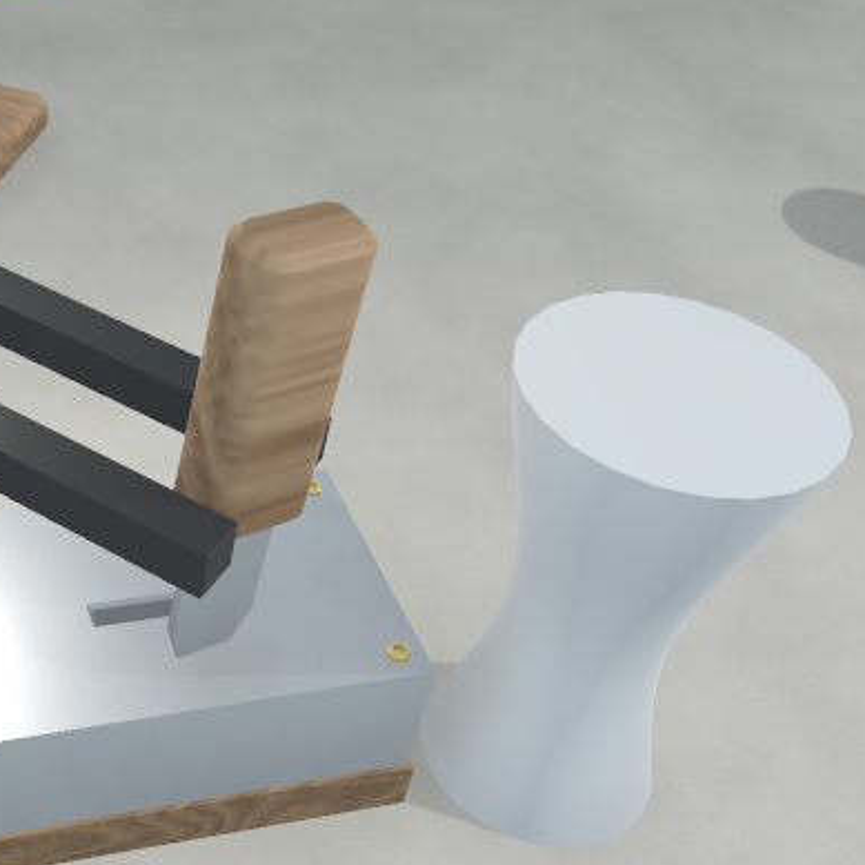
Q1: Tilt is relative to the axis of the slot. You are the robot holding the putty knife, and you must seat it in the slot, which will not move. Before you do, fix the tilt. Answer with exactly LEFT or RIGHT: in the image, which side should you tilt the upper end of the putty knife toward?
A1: LEFT
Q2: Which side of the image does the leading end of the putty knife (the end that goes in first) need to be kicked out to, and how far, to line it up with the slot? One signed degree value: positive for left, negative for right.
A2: -3°
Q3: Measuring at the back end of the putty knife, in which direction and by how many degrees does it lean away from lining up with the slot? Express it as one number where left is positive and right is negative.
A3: -3°
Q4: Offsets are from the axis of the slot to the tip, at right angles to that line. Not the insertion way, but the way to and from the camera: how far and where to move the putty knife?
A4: 9.6 mm farther from the camera
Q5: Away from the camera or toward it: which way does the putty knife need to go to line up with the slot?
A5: away
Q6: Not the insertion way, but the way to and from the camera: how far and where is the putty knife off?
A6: 9.6 mm too close to the camera
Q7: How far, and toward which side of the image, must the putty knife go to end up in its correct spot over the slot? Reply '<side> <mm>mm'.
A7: left 12.2mm
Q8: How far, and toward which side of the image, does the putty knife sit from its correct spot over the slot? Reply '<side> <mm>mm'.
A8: right 12.2mm
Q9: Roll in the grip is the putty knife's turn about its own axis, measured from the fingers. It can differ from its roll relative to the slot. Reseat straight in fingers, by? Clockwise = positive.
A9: -26°
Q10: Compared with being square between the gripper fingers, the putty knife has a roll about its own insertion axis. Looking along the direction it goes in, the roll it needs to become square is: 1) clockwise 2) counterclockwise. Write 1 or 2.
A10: 2
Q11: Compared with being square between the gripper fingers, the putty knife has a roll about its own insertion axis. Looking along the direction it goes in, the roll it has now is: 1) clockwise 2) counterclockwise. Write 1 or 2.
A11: 1
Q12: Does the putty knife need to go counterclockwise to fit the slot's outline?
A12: No
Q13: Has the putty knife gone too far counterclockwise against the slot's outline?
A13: Yes
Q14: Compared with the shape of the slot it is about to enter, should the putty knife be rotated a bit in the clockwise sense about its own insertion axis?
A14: Yes
